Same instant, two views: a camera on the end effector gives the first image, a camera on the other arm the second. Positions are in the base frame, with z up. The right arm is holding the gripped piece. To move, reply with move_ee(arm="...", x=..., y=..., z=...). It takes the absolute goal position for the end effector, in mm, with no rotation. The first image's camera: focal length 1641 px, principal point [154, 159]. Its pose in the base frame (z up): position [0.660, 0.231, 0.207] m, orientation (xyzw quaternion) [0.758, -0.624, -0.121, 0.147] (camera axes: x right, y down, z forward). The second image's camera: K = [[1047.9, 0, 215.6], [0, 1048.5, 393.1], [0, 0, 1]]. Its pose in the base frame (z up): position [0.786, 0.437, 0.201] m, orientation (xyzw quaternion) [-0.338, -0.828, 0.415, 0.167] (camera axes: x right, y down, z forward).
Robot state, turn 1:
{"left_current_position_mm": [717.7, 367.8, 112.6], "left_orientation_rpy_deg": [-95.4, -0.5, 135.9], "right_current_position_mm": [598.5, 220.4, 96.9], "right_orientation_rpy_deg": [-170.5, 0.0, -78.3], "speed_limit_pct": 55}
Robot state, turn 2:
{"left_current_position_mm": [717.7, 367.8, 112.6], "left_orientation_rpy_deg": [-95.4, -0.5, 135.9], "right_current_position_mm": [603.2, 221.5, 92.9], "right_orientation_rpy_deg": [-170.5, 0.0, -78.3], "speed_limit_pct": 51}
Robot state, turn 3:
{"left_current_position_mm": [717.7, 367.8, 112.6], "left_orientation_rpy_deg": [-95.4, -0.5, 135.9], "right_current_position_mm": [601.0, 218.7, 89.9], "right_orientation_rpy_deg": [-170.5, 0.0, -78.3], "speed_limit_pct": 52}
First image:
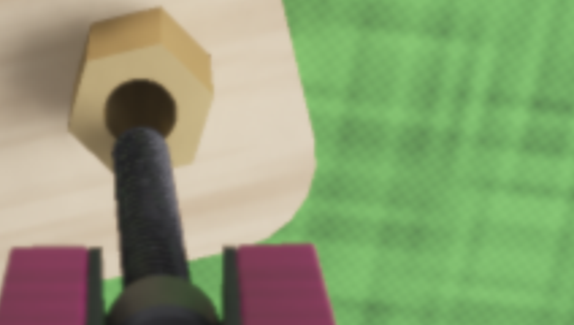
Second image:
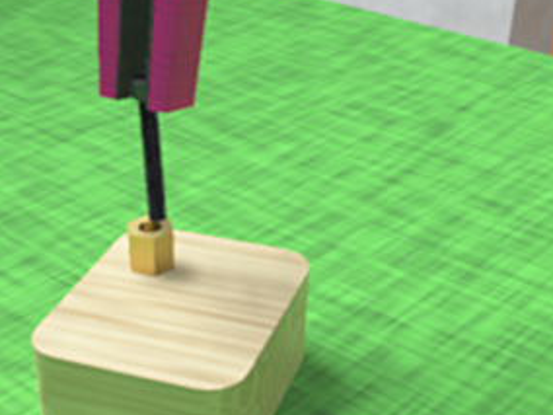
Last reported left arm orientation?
[-95.4, -0.5, 135.9]

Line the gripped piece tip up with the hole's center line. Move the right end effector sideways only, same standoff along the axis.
move_ee(arm="right", x=604.7, y=219.4, z=89.9)
